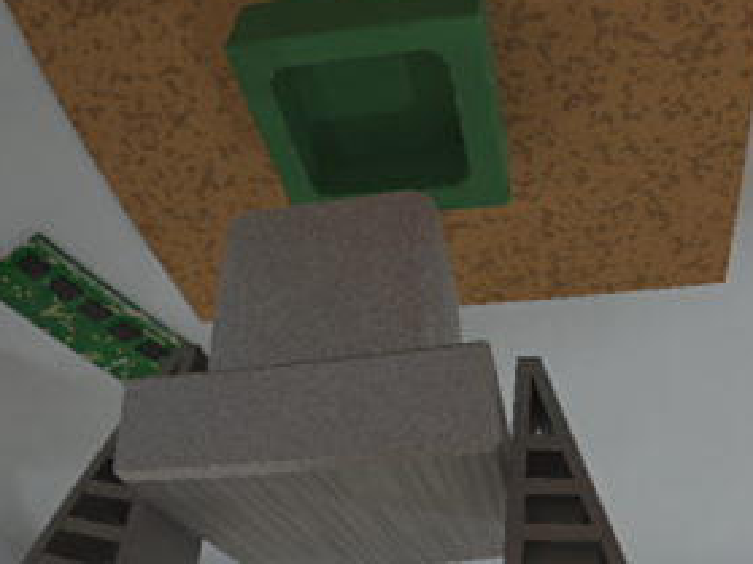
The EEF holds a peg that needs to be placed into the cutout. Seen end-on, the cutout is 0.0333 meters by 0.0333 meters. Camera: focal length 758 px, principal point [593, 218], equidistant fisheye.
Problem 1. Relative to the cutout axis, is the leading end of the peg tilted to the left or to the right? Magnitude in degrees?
5° left
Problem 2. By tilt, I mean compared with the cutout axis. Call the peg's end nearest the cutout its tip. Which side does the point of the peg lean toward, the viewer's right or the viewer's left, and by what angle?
The viewer's left, 5°
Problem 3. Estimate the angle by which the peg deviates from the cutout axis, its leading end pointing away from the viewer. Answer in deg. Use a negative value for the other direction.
0
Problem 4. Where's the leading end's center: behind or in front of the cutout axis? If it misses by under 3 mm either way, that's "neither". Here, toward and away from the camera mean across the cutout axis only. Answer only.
neither
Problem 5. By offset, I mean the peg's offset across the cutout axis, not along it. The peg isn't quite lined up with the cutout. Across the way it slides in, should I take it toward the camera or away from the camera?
toward
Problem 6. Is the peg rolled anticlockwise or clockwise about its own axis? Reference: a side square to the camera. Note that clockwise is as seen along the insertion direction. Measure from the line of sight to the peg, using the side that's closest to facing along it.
anticlockwise
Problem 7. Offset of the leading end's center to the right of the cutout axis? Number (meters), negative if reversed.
0.000
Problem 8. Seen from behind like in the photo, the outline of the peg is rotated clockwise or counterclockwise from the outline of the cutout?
clockwise
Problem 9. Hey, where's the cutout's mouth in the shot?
[372, 131]
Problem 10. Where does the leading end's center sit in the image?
[348, 268]
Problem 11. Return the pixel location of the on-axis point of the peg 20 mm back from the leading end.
[346, 377]
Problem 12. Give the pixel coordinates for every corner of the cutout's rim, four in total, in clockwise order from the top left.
[263, 72], [444, 49], [472, 184], [314, 199]
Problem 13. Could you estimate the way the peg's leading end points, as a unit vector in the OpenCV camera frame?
[-0.17, -0.76, 0.63]
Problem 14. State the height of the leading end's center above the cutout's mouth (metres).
0.031
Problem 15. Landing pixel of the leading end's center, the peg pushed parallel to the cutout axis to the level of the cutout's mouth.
[370, 139]
